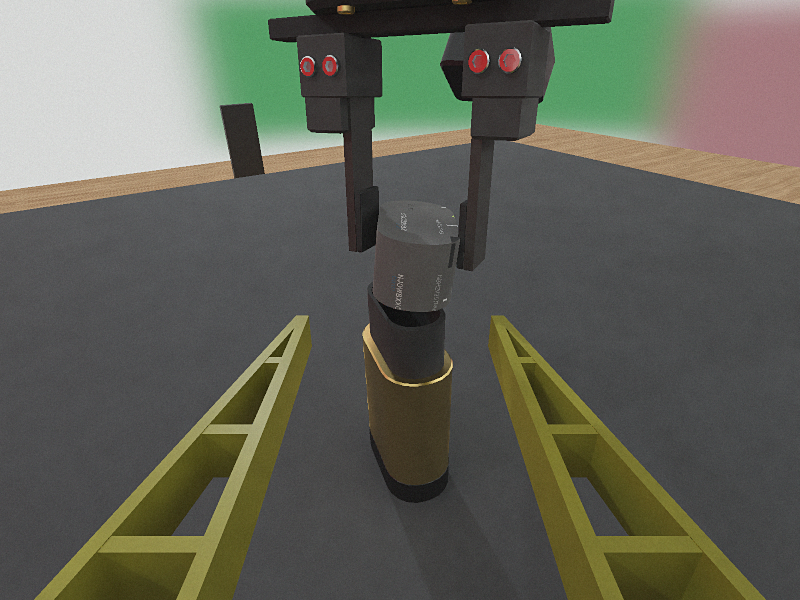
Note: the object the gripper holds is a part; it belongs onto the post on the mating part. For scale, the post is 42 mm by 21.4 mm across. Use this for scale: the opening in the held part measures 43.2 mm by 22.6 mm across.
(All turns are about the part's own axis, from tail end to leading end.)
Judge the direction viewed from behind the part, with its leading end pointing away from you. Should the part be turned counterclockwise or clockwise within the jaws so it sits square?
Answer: Clockwise
